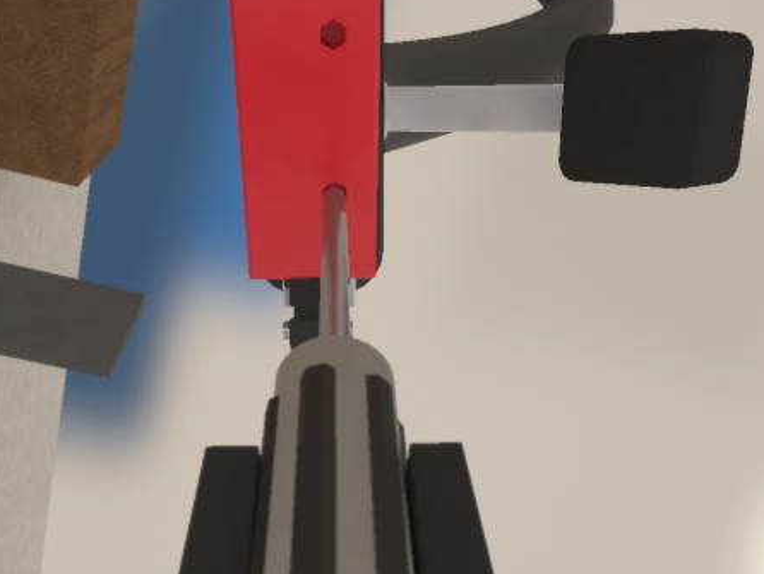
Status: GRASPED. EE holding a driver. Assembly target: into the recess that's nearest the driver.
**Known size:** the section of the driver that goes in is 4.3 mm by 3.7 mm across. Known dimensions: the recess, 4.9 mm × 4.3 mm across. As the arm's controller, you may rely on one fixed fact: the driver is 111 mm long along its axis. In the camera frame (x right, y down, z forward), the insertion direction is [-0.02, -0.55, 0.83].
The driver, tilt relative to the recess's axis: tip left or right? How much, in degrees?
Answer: Right, 1°

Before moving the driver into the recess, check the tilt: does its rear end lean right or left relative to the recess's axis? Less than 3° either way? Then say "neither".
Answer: neither

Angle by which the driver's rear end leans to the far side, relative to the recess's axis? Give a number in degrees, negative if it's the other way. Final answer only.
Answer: +2

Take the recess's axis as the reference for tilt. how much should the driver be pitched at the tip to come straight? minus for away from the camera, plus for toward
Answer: -2°

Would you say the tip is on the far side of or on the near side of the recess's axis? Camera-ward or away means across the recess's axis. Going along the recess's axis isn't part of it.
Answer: Near side

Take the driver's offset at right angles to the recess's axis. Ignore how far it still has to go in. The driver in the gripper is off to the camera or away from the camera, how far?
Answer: To the camera, 2 mm.

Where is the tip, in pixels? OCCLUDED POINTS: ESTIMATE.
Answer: [334, 196]

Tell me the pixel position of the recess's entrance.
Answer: [334, 195]

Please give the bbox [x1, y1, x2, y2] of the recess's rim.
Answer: [323, 183, 346, 206]

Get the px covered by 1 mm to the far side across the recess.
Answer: 5.1

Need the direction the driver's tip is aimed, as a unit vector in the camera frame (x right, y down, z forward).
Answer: [-0.01, -0.58, 0.81]

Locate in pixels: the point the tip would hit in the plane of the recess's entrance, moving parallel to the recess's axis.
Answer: [334, 184]
